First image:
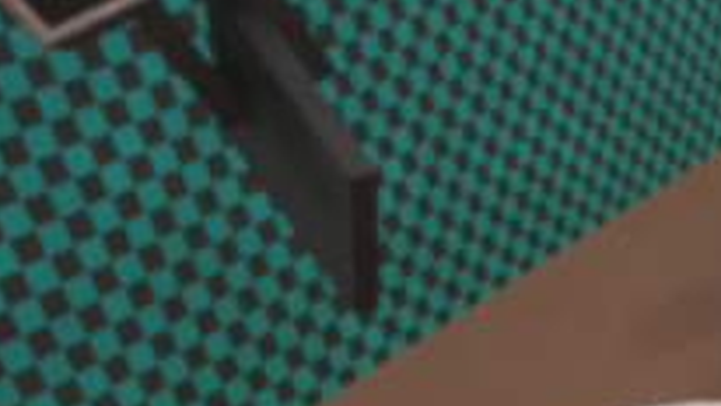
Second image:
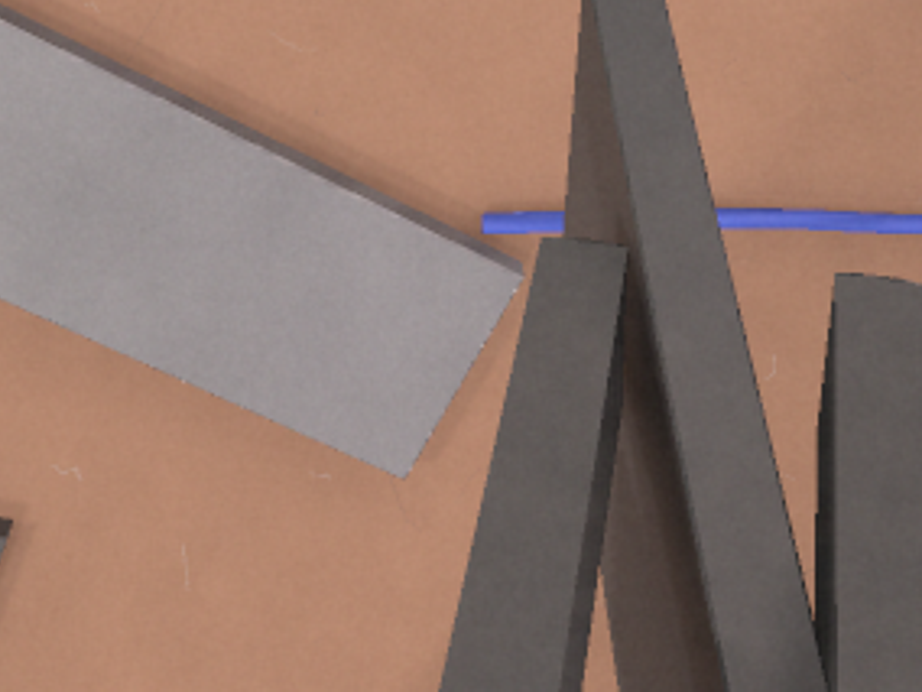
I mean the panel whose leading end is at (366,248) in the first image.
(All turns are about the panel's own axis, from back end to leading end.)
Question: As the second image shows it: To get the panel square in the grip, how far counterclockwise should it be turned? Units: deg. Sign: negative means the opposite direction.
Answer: -19
